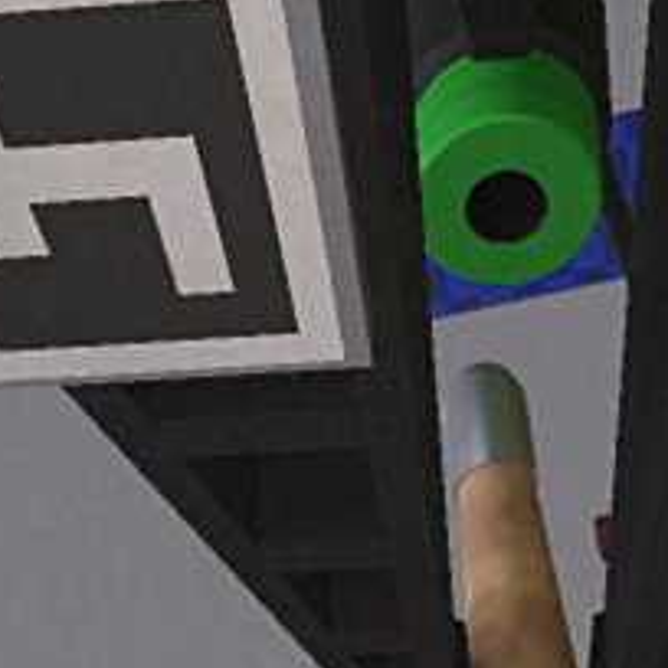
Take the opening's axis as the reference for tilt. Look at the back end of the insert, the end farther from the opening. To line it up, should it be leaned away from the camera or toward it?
Toward it
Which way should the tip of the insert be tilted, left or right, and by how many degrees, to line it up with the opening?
Right, 5 degrees
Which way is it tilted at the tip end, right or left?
left
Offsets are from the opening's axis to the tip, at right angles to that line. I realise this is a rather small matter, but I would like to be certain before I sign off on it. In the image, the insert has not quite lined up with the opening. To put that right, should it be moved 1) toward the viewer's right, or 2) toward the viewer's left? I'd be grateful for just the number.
1
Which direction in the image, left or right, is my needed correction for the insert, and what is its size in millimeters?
Right, 2.9 mm
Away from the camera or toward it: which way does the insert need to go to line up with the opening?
away
